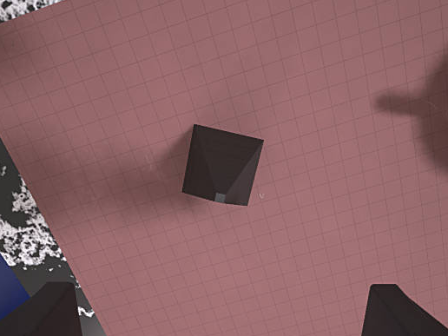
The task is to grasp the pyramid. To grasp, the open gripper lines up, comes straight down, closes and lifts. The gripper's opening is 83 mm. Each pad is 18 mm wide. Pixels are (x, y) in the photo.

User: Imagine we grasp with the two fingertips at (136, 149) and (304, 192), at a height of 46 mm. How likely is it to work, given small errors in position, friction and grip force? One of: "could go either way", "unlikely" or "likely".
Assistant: likely
